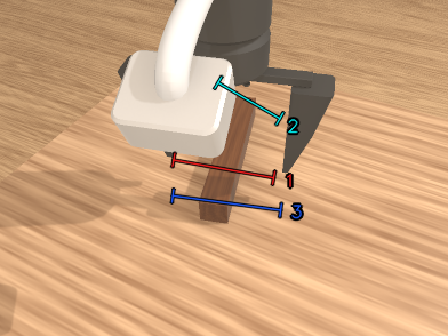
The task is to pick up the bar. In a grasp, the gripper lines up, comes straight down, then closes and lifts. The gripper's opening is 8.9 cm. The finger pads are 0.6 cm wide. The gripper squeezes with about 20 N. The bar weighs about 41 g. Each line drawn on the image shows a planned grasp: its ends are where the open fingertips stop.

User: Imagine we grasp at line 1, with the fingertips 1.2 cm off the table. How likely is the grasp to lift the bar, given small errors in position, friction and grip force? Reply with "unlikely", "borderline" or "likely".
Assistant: likely
